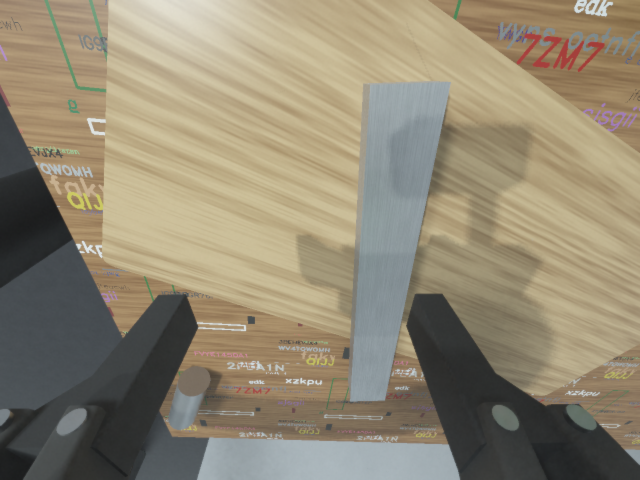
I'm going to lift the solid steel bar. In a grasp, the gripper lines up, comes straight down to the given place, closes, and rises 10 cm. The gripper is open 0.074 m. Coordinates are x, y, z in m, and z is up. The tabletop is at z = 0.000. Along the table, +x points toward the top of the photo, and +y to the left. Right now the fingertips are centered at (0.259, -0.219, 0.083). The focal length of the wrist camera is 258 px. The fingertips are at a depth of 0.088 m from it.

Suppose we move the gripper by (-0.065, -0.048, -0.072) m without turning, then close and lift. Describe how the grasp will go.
It's held firmly, and lifts cleanly.

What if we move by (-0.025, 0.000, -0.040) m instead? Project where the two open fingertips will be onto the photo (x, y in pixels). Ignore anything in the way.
(236, 286) and (378, 285)

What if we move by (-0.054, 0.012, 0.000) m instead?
(198, 394) and (362, 393)
